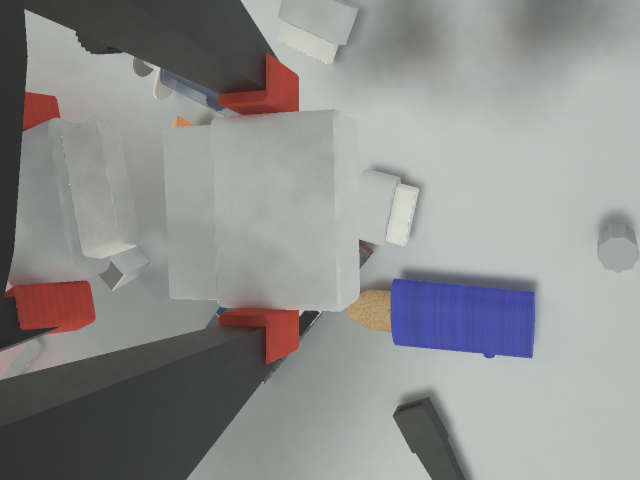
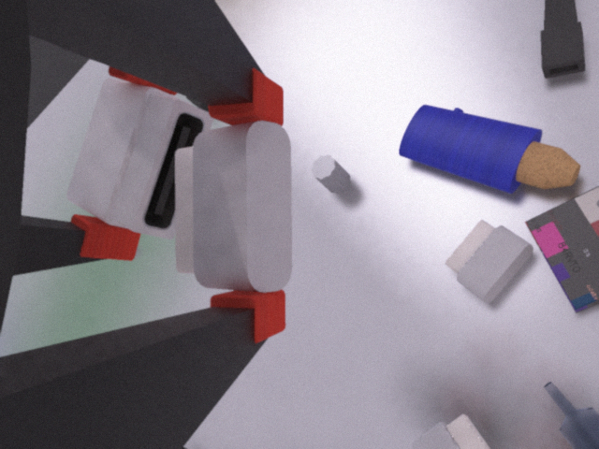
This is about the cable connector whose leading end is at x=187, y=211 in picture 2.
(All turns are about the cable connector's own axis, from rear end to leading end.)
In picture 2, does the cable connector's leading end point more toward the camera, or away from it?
Away
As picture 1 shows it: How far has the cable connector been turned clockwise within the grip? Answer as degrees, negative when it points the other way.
0
